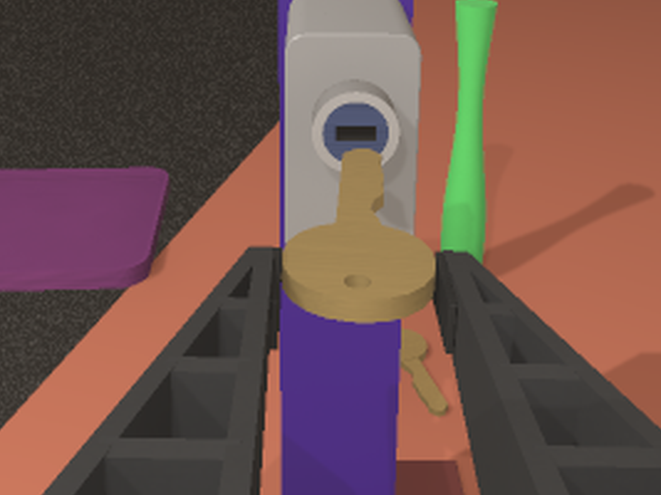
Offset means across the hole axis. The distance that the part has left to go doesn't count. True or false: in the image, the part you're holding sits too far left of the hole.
False

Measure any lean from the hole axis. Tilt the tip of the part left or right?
Left

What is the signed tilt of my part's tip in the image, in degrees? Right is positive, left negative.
4°

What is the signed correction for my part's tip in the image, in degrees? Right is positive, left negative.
-4°
